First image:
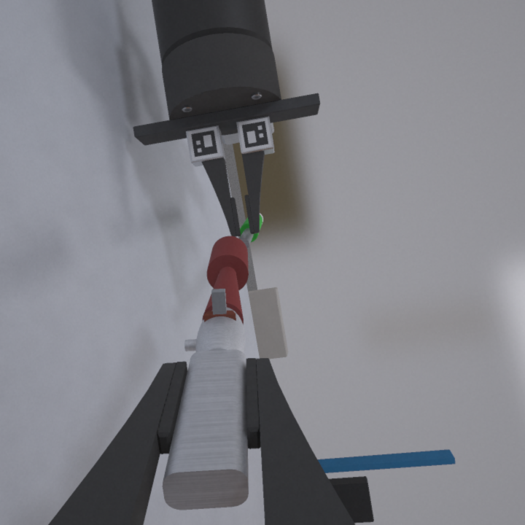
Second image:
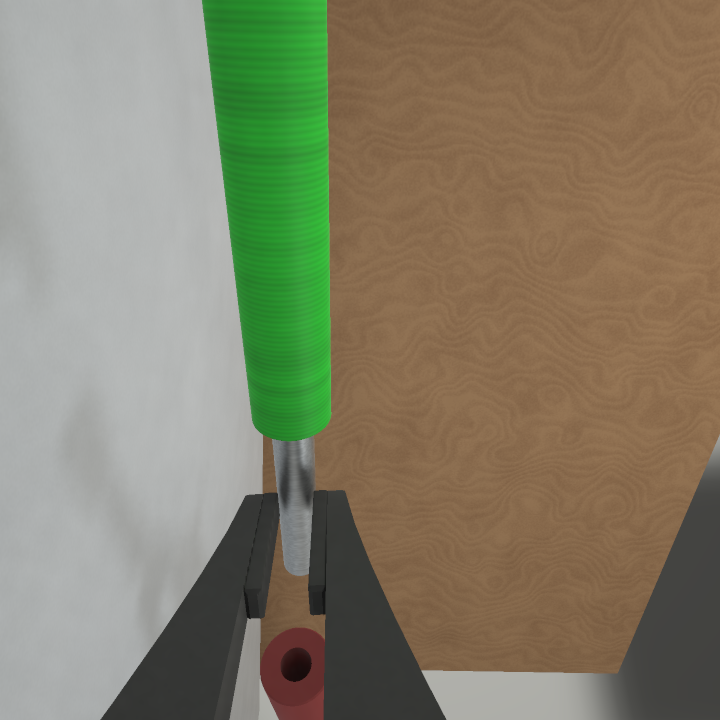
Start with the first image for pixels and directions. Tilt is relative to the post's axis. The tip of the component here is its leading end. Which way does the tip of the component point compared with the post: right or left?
Left

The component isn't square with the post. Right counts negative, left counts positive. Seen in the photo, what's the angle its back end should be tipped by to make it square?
5°

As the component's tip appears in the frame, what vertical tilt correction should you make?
Tip tilted down

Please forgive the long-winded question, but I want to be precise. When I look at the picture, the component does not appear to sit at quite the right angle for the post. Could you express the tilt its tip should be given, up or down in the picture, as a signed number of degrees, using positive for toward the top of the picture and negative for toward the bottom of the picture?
-6°

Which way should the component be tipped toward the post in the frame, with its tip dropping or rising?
dropping

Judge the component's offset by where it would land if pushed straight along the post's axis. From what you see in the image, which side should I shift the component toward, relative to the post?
The right

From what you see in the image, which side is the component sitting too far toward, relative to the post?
The left

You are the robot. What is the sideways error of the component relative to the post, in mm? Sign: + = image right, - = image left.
-2.5 mm

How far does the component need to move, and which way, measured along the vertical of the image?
2.2 mm toward the bottom

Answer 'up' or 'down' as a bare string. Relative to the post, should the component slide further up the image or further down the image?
down

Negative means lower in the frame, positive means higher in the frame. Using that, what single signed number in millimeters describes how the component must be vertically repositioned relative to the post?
-2.2 mm
